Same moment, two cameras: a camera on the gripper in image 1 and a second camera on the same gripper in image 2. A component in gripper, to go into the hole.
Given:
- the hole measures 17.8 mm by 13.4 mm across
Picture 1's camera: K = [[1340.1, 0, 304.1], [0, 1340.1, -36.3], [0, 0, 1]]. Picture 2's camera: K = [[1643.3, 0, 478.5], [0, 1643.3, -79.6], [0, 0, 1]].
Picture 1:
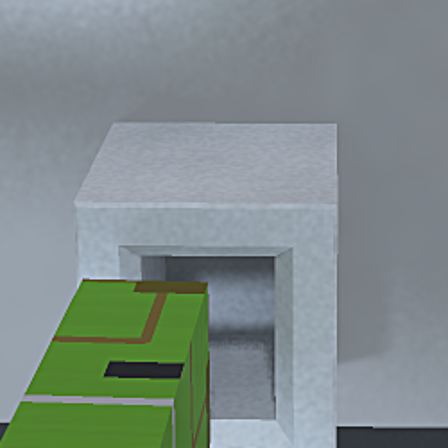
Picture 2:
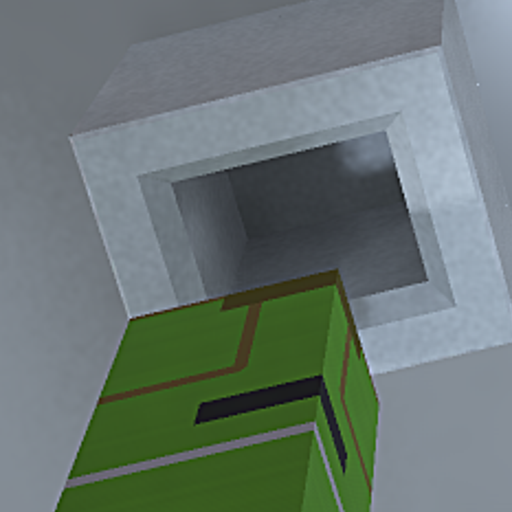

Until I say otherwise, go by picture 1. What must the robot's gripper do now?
Shift the component 5.3 mm right and 2.5 mm away from the camera. Then slide it straight in.
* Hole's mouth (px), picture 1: (207, 347)
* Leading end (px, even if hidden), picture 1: (148, 357)
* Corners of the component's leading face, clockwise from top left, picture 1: (92, 282), (201, 285), (204, 430), (97, 427)
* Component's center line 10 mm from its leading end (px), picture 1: (128, 414)
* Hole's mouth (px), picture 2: (298, 241)
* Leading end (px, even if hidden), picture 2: (256, 356)
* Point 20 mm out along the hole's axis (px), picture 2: (268, 363)
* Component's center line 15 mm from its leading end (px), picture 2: (230, 472)
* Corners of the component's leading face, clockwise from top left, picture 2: (143, 319), (332, 274), (368, 392), (183, 436)
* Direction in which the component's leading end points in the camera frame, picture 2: [-0.01, -0.25, 0.97]
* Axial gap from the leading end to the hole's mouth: 8.8 mm
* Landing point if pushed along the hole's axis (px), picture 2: (270, 303)
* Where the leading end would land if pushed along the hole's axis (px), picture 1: (160, 313)
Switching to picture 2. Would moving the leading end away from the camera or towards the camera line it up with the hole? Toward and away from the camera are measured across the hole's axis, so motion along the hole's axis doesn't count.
Towards
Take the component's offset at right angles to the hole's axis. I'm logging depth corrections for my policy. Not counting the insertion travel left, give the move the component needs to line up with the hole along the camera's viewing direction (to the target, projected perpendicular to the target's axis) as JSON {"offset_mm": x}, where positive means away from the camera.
{"offset_mm": -5.8}
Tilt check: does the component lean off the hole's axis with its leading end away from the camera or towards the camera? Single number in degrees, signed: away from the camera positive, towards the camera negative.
-1.8
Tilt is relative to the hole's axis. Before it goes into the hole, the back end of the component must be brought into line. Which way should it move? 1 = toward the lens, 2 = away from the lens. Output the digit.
1
